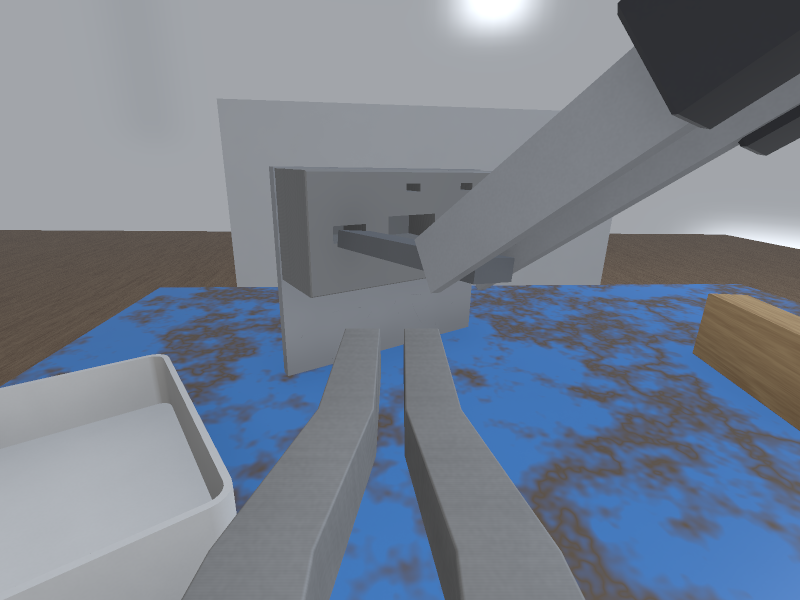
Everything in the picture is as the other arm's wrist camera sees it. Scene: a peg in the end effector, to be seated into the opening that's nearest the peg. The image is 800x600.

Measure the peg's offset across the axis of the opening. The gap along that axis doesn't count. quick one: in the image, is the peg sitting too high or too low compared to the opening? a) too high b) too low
b
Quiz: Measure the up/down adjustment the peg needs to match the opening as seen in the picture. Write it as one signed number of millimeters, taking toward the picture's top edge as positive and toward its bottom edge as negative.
+2 mm
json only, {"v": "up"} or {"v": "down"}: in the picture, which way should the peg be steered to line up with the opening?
{"v": "up"}
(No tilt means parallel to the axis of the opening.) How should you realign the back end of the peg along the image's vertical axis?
Tilt it down
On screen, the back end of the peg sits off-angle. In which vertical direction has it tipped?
Up
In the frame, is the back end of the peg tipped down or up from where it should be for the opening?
up
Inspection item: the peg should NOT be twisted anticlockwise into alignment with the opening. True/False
False
